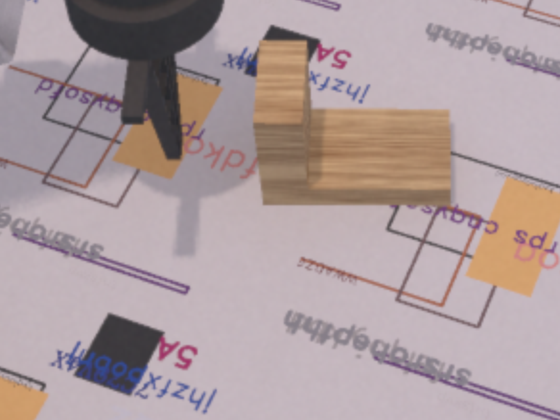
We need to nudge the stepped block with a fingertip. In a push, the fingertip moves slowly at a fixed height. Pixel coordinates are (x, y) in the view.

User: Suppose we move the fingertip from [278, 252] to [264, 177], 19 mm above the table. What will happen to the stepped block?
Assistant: It slides, and turns clockwise by about 20° (seen from above).
